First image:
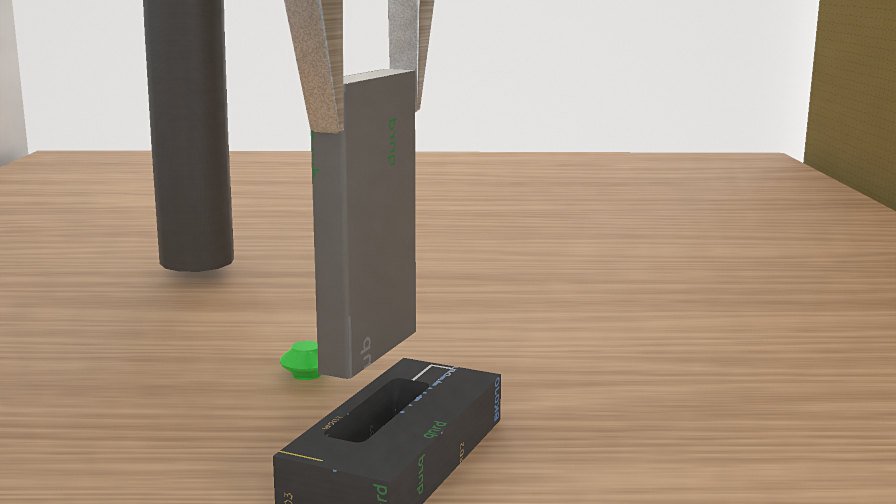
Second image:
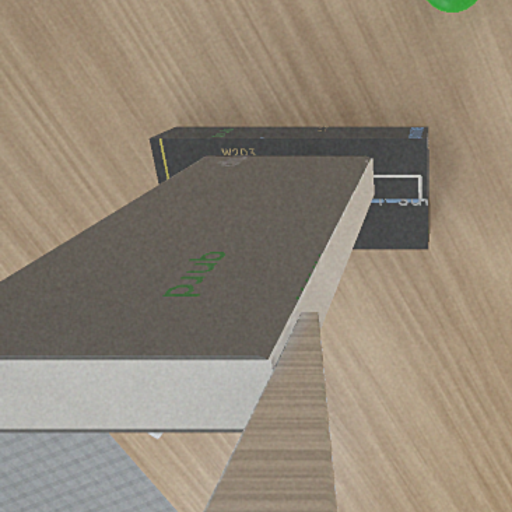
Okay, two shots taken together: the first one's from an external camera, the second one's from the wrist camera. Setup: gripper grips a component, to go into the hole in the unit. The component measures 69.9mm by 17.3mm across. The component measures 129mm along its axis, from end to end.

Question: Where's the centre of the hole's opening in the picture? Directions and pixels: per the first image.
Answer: (379,407)
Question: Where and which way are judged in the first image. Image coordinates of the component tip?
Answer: (369,350)
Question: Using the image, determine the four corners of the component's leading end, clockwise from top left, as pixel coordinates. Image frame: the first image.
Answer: (315,373), (387,325), (417,330), (349,379)
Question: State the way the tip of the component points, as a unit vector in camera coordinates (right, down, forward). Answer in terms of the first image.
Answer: [0.00, 0.96, 0.27]
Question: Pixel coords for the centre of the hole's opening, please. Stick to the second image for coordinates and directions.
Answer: (292,177)
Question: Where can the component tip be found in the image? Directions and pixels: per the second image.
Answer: (288,176)
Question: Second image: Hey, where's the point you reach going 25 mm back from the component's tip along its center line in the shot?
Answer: (269,197)
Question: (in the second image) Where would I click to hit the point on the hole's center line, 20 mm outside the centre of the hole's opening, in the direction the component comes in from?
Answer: (279,191)
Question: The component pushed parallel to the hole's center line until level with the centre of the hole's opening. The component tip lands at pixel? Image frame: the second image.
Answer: (304,159)
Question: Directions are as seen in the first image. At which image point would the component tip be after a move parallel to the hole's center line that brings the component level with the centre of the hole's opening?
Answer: (370,399)
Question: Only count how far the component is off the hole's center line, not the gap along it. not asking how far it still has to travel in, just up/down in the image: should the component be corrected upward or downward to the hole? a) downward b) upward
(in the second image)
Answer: a
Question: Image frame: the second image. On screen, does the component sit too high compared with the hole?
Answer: Yes
